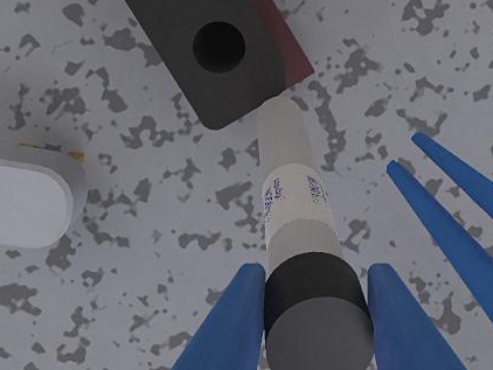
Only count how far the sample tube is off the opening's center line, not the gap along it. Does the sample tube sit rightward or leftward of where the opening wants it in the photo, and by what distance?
Rightward, 20 mm
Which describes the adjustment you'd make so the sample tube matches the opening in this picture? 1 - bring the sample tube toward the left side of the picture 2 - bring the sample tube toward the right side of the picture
1
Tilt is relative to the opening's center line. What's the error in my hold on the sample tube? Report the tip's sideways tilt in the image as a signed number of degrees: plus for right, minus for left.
-3°
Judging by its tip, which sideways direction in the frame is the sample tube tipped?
Left
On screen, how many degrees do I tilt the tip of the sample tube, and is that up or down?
7°, down
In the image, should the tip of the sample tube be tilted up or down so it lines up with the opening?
down
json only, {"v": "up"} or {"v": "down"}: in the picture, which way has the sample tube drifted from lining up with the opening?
{"v": "down"}
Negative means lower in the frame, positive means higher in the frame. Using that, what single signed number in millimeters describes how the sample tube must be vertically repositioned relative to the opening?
+24 mm
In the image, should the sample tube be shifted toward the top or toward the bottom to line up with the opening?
Toward the top
